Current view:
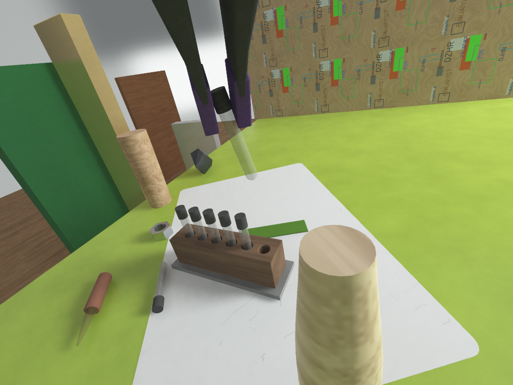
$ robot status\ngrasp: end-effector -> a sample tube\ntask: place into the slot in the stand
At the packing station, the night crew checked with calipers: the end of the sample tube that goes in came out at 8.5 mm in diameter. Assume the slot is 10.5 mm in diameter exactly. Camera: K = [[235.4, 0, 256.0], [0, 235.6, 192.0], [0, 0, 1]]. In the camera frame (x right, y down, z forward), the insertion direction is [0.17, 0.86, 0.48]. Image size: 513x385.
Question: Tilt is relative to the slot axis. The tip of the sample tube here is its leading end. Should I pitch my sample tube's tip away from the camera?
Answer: No.

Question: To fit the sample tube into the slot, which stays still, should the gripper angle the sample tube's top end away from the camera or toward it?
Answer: Angle the top end 6 degrees away from the camera.

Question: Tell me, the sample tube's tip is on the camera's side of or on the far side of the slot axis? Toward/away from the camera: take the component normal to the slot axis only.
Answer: Camera's side

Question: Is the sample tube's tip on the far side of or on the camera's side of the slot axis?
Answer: Camera's side

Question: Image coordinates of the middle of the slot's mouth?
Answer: (264, 249)

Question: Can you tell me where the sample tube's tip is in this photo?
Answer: (253, 178)

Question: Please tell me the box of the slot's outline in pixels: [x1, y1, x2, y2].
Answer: [258, 245, 269, 253]

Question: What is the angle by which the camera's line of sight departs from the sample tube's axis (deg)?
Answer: 59

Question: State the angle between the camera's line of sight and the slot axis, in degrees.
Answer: 48

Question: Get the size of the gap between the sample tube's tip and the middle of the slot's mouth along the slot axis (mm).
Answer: 79.2

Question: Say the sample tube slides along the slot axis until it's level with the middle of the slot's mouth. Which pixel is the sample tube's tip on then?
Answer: (269, 259)

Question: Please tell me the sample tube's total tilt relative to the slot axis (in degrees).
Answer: 12
